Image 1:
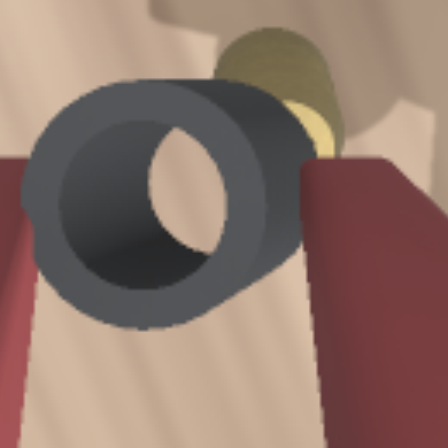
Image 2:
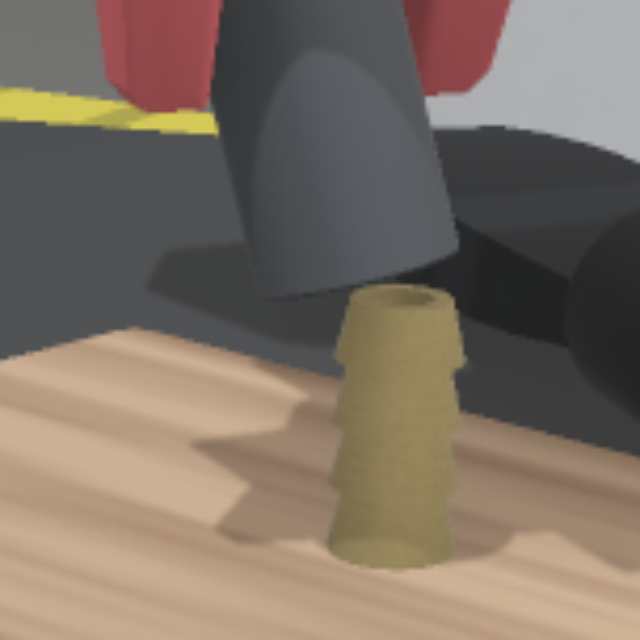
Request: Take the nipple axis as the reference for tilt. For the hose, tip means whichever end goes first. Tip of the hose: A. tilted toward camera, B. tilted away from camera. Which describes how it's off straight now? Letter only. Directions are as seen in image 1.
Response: B
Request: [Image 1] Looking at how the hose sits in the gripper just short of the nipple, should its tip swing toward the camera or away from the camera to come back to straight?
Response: Its tip should swing 15° toward the camera.
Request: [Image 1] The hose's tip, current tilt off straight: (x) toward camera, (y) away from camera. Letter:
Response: y
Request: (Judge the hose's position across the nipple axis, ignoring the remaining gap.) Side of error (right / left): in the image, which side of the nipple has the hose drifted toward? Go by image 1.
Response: Left
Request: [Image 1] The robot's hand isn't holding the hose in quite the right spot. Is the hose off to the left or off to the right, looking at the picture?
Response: It's off to the left.
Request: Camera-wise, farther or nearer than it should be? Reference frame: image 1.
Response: Farther
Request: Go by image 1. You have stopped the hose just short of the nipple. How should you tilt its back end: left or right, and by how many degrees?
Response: Right, 8°
